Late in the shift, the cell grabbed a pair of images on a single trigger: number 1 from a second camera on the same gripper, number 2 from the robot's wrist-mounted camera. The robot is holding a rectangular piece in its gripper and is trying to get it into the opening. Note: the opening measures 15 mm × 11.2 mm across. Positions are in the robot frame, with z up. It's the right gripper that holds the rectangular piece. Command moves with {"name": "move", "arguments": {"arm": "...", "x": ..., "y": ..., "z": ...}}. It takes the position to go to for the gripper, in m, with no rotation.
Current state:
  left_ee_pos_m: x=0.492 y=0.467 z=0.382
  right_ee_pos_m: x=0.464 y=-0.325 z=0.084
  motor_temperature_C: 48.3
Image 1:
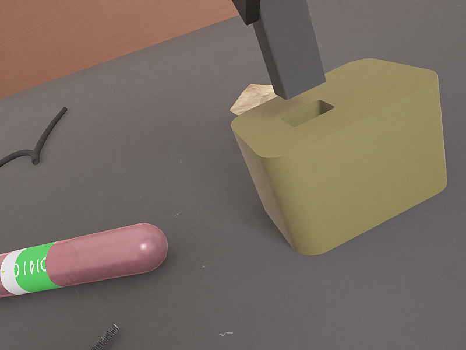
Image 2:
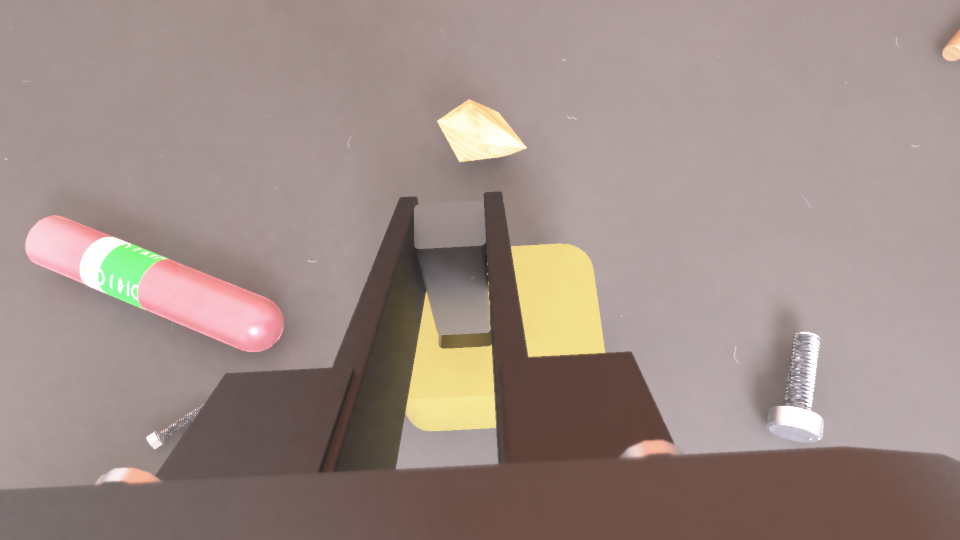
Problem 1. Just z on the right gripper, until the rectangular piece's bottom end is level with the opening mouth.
{"name": "move", "arguments": {"arm": "right", "x": 0.464, "y": -0.325, "z": 0.075}}

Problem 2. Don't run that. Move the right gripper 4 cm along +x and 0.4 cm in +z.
{"name": "move", "arguments": {"arm": "right", "x": 0.504, "y": -0.325, "z": 0.088}}
